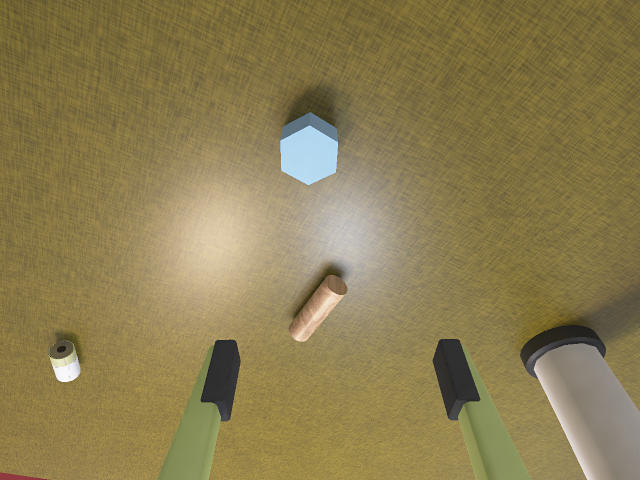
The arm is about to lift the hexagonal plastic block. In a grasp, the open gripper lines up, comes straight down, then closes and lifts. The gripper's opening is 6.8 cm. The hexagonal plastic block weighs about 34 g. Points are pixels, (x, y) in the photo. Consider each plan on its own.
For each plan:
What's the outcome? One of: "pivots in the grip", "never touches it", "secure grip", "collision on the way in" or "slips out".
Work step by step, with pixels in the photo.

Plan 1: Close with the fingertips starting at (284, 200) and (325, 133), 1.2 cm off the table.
Way in: a finger hits the hexagonal plastic block at (318, 135).
Answer: collision on the way in

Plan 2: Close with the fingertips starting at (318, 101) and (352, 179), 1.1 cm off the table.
Way in: clear.
The fingers overlap it by 1.5 cm from their tips.
They meet a corner or a slope.
That's too steep for friction to hold.
Answer: slips out

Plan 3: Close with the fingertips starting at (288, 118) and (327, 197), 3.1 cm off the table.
Way in: clear.
Between the pads: nothing. They close 0.5 cm short of it.
Answer: never touches it

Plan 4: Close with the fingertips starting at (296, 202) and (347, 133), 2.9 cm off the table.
Way in: clear.
Between the pads: nothing. They close 0.3 cm short of it.
Answer: never touches it

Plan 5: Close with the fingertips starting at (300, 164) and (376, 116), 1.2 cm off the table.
Way in: a finger hits the hexagonal plastic block at (303, 179).
Answer: collision on the way in
